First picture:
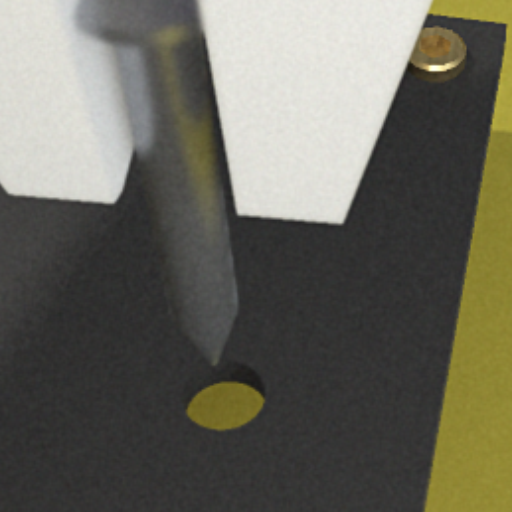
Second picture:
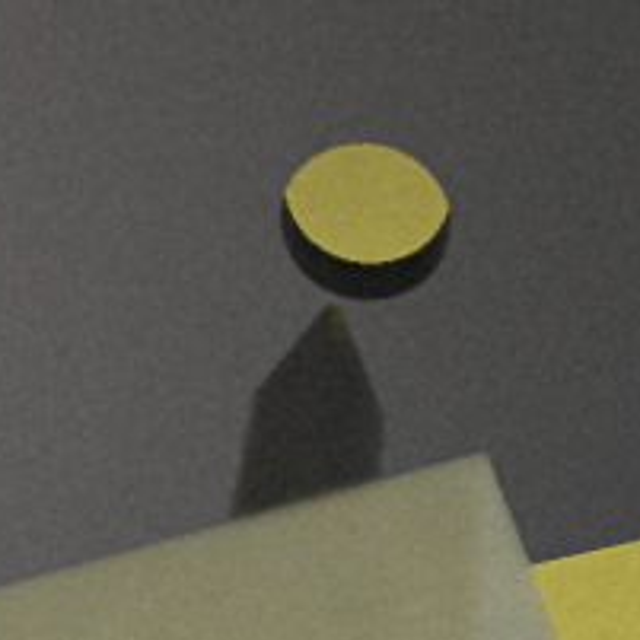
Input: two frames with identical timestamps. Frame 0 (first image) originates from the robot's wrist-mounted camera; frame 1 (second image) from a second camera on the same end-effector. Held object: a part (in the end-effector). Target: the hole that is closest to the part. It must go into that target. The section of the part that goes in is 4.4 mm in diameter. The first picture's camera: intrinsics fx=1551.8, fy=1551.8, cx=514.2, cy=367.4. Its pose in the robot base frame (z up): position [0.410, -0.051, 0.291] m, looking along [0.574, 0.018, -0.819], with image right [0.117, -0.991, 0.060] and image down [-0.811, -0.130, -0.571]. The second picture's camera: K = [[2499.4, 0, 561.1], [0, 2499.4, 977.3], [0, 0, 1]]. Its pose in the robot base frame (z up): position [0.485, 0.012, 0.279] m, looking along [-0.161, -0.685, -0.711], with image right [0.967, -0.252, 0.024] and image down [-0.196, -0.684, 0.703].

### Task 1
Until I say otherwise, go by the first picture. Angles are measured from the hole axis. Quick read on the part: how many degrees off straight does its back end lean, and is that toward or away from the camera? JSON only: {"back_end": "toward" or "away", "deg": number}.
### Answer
{"back_end": "toward", "deg": 3}
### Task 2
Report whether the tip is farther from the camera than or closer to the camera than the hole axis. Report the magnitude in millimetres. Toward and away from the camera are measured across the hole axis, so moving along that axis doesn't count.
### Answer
Closer, 0.9 mm
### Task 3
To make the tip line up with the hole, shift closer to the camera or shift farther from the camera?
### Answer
Farther
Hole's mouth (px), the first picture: [223, 394]
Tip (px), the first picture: [213, 361]
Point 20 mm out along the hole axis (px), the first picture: [192, 211]
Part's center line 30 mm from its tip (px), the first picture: [159, 52]
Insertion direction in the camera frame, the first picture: [-0.06, 0.57, 0.82]
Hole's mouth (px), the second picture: [365, 224]
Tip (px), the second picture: [332, 313]
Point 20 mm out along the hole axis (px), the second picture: [344, 561]
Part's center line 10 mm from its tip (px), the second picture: [306, 490]
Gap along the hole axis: 5.5 mm
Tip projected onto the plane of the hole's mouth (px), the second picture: [338, 231]
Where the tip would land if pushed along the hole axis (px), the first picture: [220, 406]
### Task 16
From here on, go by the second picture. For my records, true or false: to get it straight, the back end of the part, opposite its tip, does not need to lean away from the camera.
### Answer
True
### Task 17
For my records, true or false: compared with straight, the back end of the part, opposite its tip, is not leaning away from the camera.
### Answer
False
